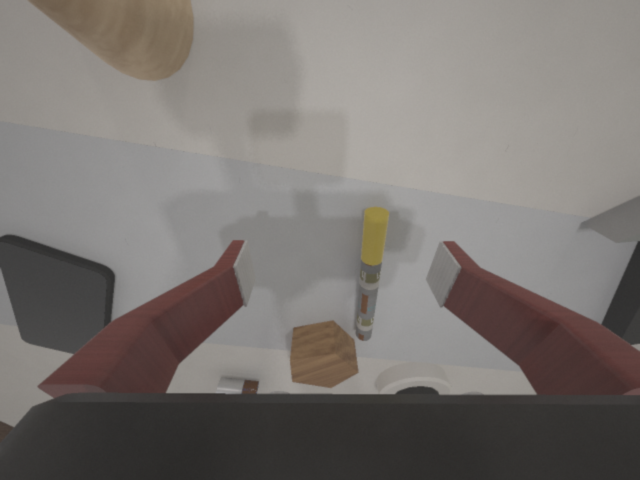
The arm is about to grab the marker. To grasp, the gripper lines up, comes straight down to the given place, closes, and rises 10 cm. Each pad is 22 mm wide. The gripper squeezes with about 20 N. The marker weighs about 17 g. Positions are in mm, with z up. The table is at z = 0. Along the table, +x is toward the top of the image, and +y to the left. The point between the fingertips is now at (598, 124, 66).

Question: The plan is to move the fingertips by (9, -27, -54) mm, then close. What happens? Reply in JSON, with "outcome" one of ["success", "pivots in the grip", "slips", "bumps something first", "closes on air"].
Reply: {"outcome": "closes on air"}

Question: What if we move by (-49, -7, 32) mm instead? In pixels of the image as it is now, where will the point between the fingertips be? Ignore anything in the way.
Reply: (357, 386)

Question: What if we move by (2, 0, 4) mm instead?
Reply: (343, 263)

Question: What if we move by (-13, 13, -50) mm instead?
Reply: (314, 225)

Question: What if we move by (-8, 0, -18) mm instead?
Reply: (338, 250)
